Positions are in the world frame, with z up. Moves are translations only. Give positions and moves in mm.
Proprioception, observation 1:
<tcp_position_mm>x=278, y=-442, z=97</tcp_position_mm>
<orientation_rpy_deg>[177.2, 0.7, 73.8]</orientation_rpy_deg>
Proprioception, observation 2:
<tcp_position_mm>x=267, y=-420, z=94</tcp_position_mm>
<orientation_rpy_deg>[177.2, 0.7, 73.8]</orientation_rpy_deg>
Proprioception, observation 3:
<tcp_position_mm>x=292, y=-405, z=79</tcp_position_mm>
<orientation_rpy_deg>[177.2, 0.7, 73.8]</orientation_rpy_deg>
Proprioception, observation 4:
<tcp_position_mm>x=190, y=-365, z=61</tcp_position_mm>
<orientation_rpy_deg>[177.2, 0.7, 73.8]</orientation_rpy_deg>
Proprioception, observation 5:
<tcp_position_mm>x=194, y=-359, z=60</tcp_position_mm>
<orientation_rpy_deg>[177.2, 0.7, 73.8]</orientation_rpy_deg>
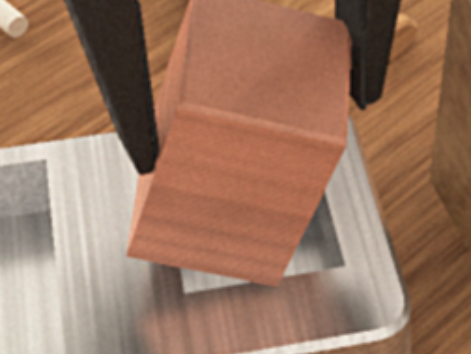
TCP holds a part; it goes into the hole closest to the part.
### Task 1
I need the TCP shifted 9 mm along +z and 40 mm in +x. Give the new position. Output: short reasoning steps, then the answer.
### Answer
Now at x=194, y=-359, z=60
Move by x=40, y=0, z=9
x: 194 + 40 = 234
y: -359 + 0 = -359
z: 60 + 9 = 69
=> x=234, y=-359, z=69
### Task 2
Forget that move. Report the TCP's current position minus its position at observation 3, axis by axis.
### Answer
x=-98, y=46, z=-19
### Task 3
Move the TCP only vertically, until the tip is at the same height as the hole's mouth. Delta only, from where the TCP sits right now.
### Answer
x=0, y=0, z=-5
